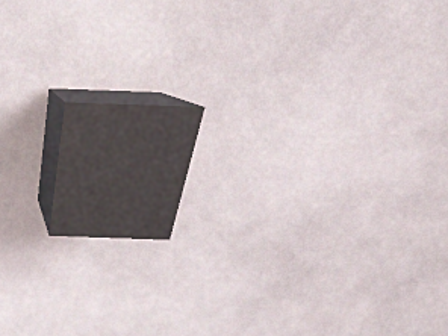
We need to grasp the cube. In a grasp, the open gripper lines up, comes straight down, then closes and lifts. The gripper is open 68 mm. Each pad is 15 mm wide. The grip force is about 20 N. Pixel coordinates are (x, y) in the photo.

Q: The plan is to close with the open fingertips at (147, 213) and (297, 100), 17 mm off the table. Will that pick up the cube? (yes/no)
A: no
